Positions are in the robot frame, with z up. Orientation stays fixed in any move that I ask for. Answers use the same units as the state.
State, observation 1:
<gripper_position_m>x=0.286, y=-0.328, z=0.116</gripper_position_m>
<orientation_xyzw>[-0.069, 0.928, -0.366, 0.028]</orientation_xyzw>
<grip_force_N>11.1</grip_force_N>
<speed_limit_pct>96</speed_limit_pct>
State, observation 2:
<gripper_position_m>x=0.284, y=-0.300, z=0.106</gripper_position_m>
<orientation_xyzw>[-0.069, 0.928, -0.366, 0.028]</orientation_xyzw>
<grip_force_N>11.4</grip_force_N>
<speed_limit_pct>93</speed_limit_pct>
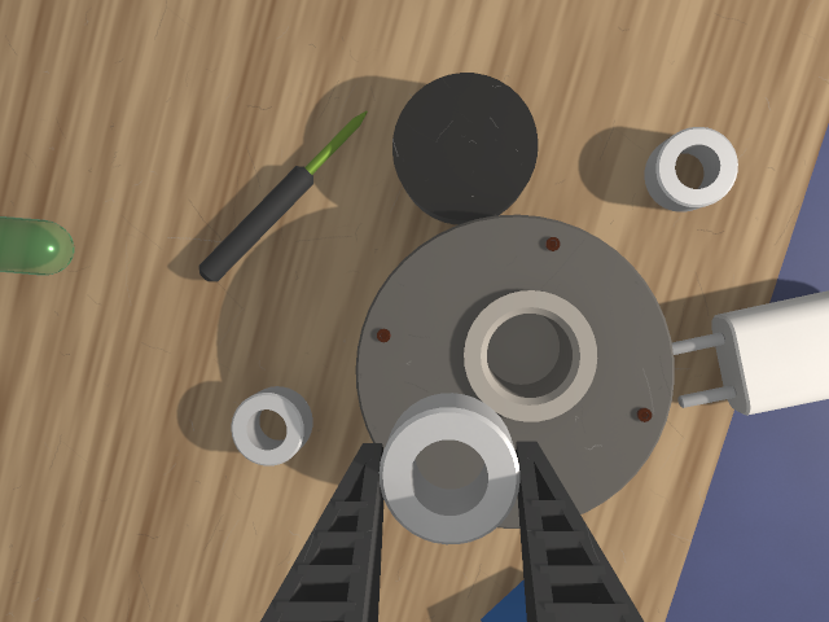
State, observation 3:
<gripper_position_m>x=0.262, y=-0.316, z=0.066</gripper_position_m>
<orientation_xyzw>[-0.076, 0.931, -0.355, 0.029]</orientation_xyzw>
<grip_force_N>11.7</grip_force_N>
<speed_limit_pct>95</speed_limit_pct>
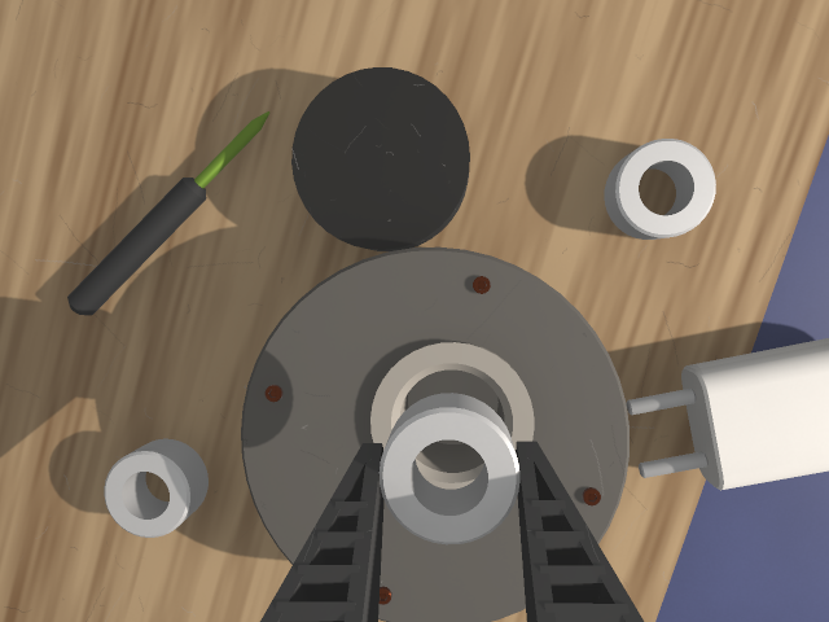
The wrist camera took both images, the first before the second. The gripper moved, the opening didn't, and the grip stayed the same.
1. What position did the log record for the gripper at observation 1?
x=0.286, y=-0.328, z=0.116
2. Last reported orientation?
[-0.076, 0.931, -0.355, 0.029]
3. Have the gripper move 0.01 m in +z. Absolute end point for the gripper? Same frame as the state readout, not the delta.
x=0.262, y=-0.316, z=0.076
